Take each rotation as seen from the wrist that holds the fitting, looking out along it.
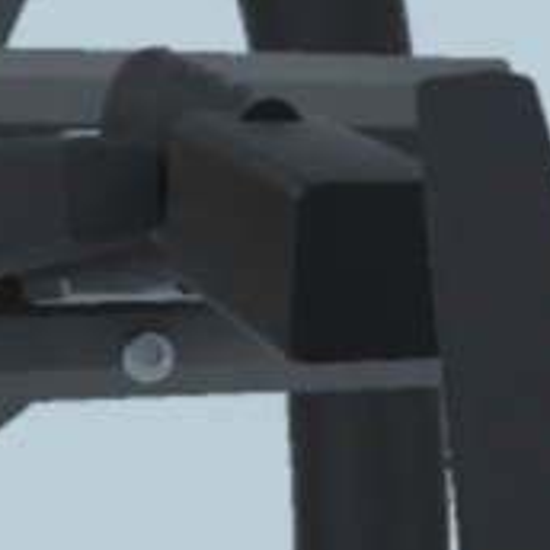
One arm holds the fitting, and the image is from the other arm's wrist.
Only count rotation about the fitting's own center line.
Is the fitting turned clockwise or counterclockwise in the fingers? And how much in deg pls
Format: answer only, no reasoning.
0°
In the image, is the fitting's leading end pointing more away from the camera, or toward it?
Toward
